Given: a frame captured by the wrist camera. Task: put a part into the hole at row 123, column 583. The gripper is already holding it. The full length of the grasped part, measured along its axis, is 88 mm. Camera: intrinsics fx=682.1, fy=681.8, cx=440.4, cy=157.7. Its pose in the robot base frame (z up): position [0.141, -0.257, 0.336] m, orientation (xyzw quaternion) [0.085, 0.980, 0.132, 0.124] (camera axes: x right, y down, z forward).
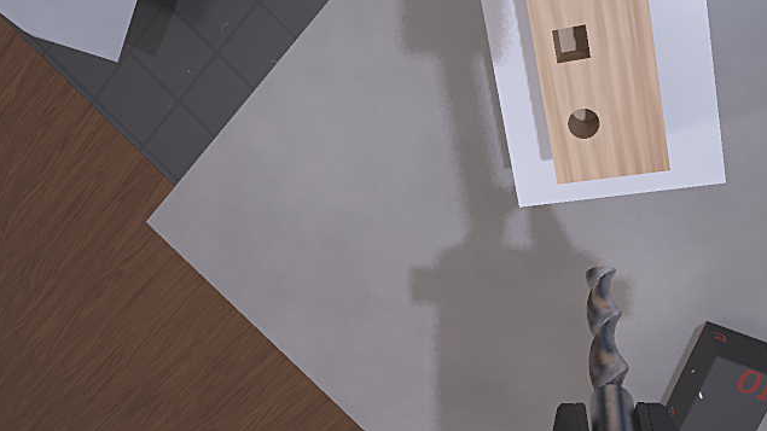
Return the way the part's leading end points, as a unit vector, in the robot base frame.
[0.03, -0.06, -1.00]
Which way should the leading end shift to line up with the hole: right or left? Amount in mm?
5.9 mm left
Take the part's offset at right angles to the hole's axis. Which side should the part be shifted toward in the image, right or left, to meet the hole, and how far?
Left, 5.9 mm
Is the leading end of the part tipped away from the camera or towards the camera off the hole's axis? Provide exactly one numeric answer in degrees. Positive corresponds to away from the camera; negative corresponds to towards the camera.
-3
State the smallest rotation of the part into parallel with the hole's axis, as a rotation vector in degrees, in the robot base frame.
[4, 2, 0]
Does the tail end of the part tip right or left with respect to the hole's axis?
right
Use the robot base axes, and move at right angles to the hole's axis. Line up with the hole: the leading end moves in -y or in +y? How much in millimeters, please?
32.8 mm -y
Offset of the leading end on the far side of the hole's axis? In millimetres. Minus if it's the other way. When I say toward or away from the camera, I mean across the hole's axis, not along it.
32.3
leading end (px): [600, 272]
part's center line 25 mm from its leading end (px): [605, 328]
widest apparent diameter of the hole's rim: 32 px
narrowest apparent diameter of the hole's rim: 30 px
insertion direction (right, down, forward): [0.22, -0.28, 0.93]
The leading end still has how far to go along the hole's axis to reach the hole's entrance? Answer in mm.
Hard to tell when looking along the axis: probably 19 to 40 mm. A look from the side would help.
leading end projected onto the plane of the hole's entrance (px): [600, 234]
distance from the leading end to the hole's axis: 32.8 mm
